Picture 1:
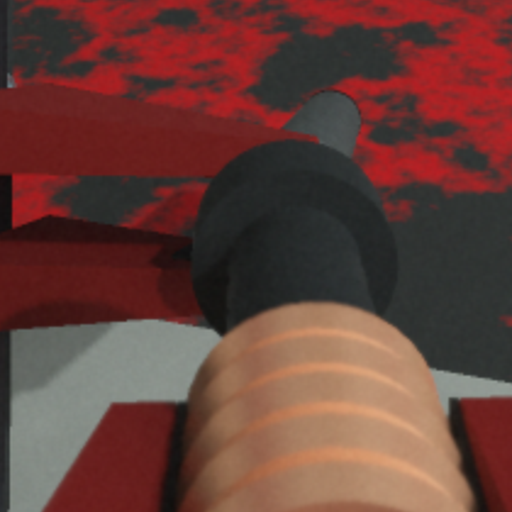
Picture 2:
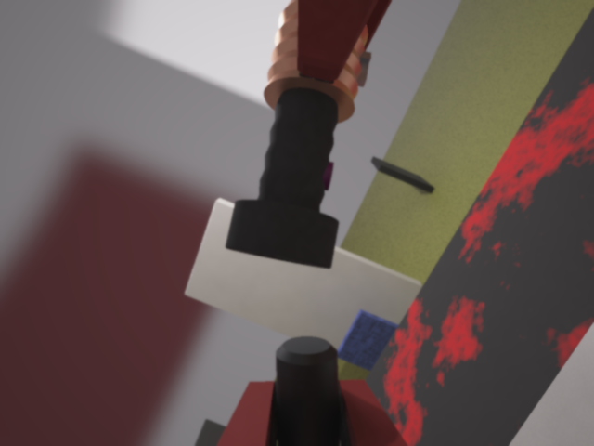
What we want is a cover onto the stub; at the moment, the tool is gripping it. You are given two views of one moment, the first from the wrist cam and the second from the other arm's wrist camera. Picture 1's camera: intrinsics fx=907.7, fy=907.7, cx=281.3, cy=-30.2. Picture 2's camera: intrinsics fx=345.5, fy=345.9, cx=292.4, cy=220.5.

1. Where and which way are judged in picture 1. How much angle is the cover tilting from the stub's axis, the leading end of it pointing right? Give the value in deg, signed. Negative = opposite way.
-9

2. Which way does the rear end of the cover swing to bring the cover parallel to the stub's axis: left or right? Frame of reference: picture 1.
Left
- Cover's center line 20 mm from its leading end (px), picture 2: (296, 166)
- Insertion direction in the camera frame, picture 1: [0.12, 0.04, 0.99]
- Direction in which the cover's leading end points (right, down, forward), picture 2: [-0.19, 0.97, -0.14]
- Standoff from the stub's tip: 15.7 mm
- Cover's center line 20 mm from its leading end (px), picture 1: (301, 322)

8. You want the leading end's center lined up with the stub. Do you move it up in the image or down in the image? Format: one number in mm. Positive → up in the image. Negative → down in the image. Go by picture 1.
-5.3

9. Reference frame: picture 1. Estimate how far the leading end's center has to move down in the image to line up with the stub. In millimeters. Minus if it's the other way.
5.3
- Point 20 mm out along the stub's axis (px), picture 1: (236, 284)
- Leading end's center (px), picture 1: (290, 228)
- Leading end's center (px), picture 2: (278, 258)

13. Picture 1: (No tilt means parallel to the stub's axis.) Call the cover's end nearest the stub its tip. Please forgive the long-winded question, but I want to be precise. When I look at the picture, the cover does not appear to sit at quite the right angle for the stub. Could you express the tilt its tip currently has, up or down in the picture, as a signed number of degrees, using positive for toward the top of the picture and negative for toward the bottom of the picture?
+12°
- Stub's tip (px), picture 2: (306, 344)
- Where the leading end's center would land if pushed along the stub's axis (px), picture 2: (279, 334)

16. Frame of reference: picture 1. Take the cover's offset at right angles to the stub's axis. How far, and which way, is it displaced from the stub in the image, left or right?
5.6 mm right

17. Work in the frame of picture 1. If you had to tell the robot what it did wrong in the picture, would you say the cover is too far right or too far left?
I'd say it's too far right.
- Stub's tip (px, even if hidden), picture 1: (262, 240)
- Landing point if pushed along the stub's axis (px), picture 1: (303, 201)

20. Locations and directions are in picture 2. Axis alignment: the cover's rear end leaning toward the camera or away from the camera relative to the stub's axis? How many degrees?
Away, 9°

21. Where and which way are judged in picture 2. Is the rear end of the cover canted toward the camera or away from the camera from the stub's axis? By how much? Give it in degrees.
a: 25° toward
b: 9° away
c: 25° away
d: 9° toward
b
